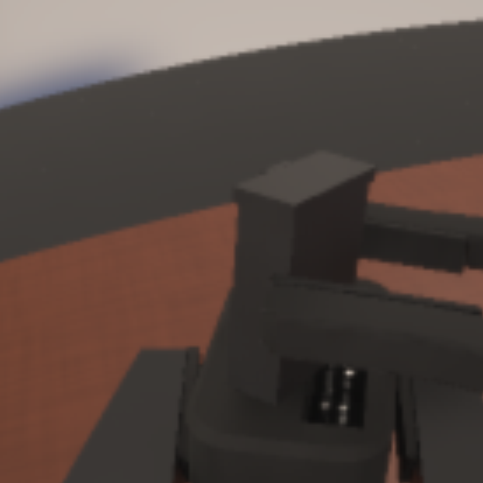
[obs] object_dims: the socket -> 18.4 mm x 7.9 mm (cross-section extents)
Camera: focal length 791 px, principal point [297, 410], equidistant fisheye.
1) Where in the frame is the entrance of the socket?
[337, 380]

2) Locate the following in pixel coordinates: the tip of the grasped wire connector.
[288, 367]

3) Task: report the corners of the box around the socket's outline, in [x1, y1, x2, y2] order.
[300, 338, 370, 428]

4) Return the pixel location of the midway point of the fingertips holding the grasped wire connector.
[281, 260]

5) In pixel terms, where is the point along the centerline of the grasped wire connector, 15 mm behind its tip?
[299, 266]

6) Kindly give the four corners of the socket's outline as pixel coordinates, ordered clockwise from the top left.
[315, 338], [370, 344], [363, 428], [300, 421]

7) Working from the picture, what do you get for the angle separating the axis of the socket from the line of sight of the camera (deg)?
52

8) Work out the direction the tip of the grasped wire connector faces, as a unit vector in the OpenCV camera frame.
[-0.10, 0.81, 0.58]

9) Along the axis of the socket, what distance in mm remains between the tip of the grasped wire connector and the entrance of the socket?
1.0 mm

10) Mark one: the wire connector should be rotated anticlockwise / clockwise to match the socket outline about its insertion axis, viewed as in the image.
anticlockwise

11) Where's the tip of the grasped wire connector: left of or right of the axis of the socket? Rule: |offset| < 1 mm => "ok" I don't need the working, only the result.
Left

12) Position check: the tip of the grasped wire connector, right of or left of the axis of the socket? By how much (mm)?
6.7 mm left

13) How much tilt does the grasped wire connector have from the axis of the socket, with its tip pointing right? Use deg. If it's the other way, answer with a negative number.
-3

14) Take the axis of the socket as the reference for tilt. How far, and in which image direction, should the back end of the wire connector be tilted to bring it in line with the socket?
3° to the left

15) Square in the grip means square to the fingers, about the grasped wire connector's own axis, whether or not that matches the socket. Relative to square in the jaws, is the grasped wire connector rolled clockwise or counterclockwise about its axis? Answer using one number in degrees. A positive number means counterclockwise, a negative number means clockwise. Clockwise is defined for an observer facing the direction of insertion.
-25

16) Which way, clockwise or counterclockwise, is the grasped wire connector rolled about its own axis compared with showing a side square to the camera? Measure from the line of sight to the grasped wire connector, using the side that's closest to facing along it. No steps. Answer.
Clockwise
